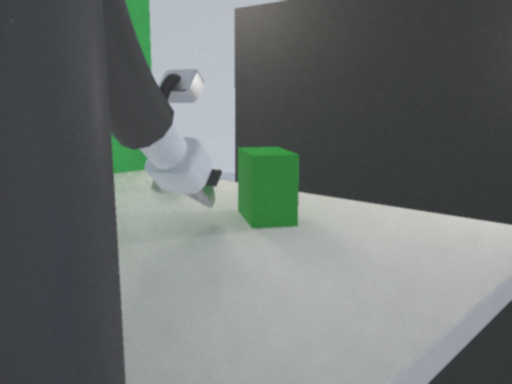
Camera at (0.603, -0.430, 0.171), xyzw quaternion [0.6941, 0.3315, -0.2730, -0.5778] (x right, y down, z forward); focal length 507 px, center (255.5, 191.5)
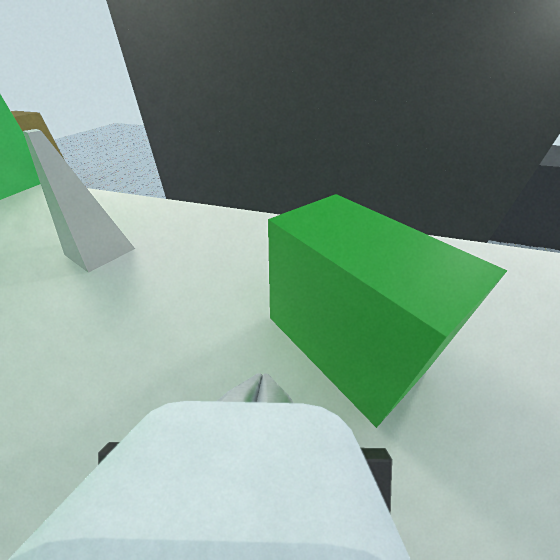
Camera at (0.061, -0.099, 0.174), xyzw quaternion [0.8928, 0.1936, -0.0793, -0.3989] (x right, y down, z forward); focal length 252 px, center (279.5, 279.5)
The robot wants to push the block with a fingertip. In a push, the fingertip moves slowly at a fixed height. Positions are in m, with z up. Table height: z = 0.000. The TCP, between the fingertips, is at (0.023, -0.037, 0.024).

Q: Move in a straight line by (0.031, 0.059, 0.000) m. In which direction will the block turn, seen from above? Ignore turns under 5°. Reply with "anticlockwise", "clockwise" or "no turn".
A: no turn

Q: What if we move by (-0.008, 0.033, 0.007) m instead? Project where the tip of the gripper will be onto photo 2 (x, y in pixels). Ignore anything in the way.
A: (274, 332)
